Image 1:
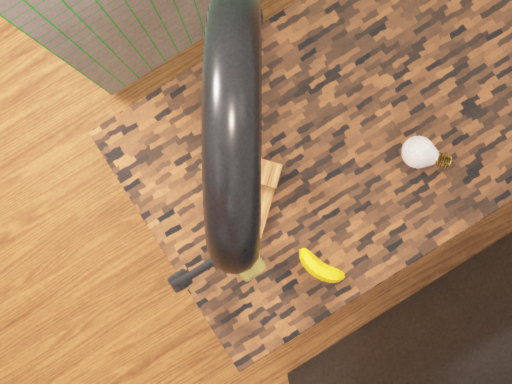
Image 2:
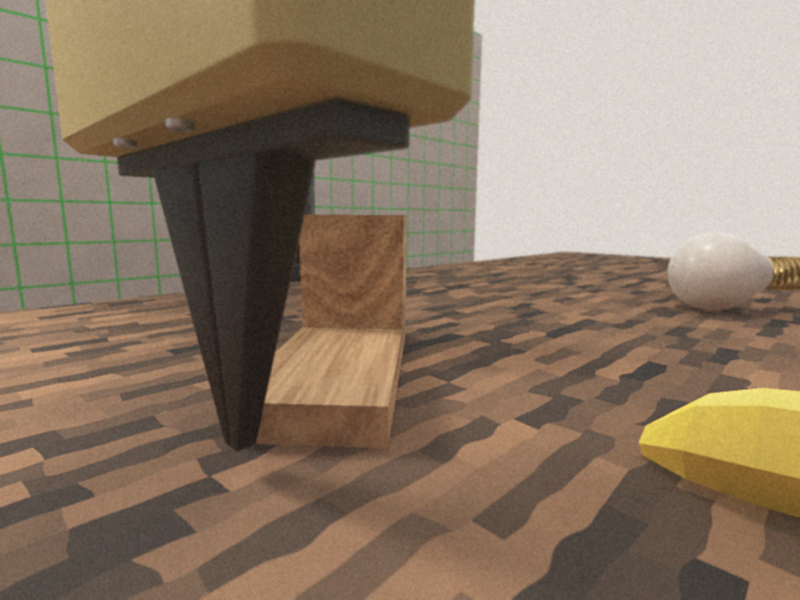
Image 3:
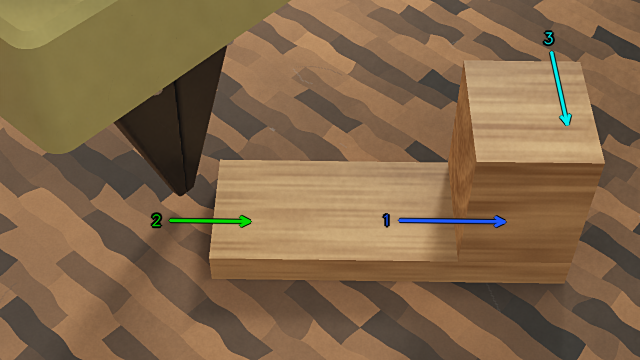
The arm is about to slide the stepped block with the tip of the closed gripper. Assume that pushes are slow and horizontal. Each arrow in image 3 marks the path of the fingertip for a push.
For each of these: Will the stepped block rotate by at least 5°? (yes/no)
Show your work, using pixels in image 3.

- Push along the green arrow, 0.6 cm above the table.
Center of mass: (459, 188)
Path: (170, 220) to (249, 221)
Looking along the push, its line passes 0.1 cm right of the center of mass.
That leaves almost no lever to turn it.
Answer: no
